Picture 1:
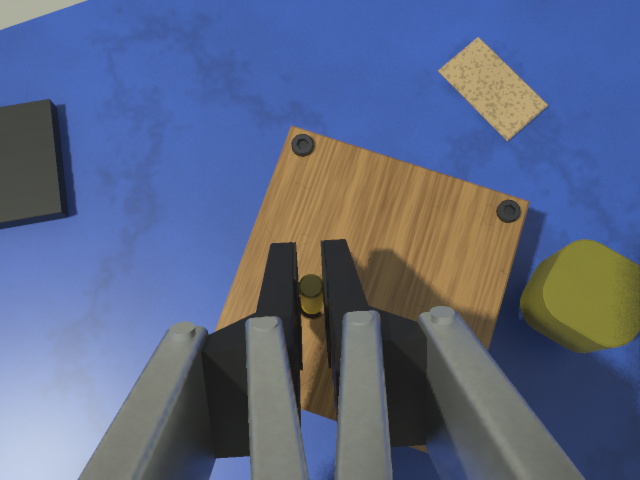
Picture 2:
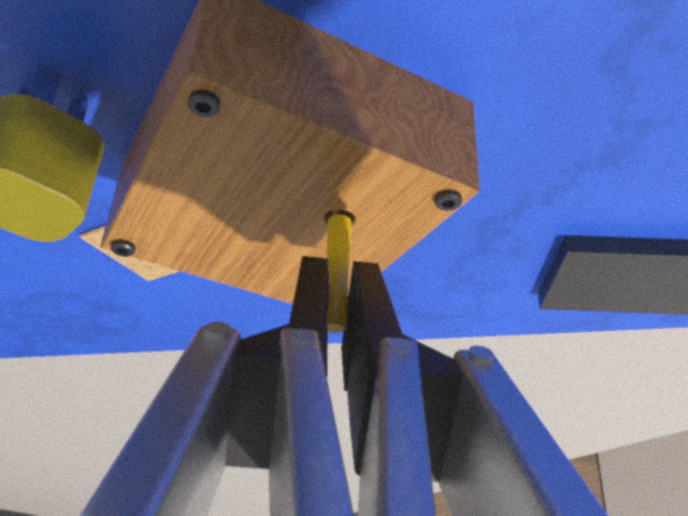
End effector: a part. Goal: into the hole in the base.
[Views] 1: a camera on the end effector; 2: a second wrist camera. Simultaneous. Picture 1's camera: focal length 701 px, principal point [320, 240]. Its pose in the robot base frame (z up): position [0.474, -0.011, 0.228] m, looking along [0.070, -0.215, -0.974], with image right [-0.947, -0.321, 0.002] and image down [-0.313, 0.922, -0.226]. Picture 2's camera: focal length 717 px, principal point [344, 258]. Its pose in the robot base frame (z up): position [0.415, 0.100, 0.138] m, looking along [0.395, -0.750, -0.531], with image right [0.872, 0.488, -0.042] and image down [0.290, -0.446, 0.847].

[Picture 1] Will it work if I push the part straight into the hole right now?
Yes. It's lined up and straight, so slide it straight in.
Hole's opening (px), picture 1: [312, 304]
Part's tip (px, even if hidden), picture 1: [311, 303]
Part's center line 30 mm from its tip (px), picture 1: [310, 286]
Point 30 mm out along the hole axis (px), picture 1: [311, 287]
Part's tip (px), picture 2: [339, 220]
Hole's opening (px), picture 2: [339, 219]
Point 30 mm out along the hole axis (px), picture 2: [333, 322]
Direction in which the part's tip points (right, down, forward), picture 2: [0.04, -0.85, 0.53]
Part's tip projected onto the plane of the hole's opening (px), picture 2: [339, 219]
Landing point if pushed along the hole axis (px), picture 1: [312, 303]
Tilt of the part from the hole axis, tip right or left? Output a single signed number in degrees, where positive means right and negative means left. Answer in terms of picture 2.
0
